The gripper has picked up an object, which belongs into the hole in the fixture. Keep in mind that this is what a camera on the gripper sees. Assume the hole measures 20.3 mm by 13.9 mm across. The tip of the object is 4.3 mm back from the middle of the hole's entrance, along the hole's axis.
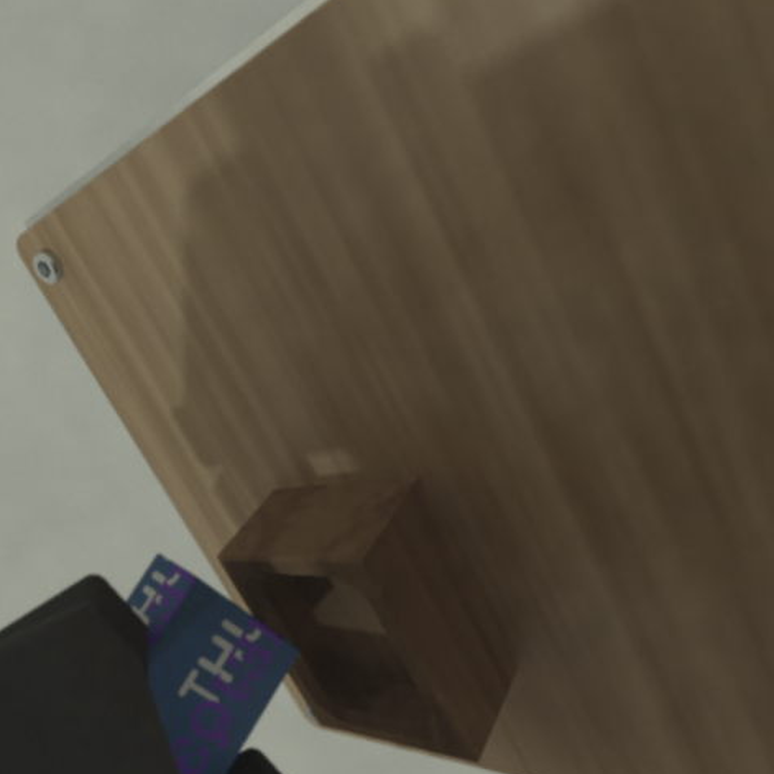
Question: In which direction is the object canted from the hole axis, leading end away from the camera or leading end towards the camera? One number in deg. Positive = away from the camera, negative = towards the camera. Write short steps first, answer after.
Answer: If it were straight, the object would be seen about 61° from end-on
It's seen about 89° from end-on
Its back end leans 89 - 61 = 28° away from the camera, so its leading end points towards the camera
=> -28
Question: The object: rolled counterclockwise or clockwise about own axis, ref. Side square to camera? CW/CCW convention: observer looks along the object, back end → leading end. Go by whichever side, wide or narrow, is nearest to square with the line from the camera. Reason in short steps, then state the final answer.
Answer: Across its leading end, its midline runs from (175, 562) to (277, 635)
Square to the camera, that would run from (166, 558) to (293, 644)
So it's rolled about 36° clockwise
=> clockwise
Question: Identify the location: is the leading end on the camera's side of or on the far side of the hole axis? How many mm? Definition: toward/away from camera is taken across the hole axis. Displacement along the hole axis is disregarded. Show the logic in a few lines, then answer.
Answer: Leading end at (228, 600), hole at (337, 655)
Gap along the axis ≈ 4.3 mm
Pushed straight in, it lands at (249, 573)
Its miss has a component of 11.3 px towards the camera
Scale that way ≈ 4.82 px/mm
Offset = 11.3 / 4.82 = 2.3 mm
=> camera's side, 2.3 mm
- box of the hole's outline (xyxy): [247, 580, 435, 736]
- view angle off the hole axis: 59°
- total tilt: 29°
